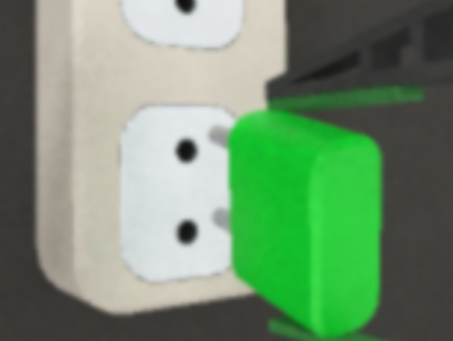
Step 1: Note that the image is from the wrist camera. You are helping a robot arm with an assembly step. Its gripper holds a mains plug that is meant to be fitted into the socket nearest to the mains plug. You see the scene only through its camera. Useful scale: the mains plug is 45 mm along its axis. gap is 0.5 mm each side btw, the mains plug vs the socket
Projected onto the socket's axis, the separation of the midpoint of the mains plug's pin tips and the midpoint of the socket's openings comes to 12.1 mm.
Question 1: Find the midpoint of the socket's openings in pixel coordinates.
[187, 191]
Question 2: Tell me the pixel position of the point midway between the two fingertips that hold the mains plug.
[279, 214]
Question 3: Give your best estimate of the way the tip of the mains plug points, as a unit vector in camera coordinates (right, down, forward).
[-0.56, -0.19, 0.81]
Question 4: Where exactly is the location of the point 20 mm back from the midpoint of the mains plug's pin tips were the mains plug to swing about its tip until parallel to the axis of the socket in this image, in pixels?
[269, 178]
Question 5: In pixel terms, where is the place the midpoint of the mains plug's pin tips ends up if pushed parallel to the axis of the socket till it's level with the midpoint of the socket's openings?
[190, 173]
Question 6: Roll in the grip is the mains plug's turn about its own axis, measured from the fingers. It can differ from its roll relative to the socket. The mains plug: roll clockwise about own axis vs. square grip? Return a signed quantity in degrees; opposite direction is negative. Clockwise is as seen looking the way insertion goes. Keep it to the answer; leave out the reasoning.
-9.6
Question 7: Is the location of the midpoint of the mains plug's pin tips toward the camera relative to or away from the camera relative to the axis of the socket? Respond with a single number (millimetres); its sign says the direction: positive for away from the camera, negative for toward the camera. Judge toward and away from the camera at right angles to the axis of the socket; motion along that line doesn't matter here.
+0.6
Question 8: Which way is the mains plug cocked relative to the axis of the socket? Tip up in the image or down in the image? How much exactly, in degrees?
up, 12.8°
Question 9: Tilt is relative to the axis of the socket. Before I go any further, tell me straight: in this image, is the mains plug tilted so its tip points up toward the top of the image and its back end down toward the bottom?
Yes
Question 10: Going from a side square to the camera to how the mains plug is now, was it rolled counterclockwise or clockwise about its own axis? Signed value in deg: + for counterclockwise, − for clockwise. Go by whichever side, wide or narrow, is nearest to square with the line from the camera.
+33.9
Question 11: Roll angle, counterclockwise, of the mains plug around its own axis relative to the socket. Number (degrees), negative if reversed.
+9.6
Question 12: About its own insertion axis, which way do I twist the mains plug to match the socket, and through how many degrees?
Clockwise, through 9.6 degrees.
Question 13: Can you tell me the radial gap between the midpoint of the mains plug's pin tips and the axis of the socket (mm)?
4.2 mm
